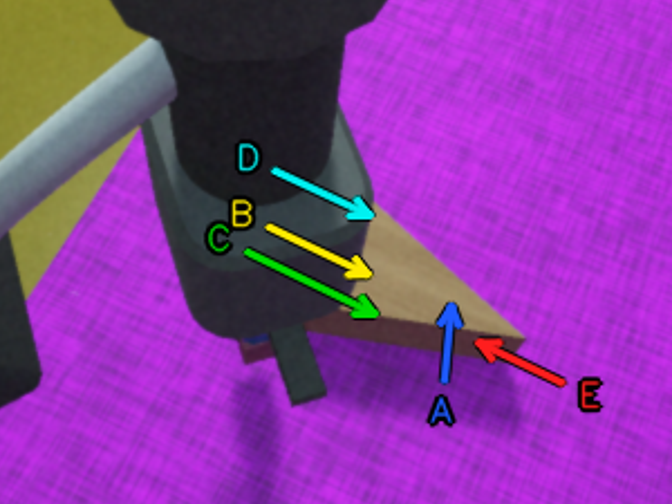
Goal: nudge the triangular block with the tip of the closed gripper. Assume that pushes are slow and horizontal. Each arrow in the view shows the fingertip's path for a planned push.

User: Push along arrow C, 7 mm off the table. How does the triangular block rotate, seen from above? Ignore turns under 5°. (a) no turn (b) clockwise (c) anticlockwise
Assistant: c
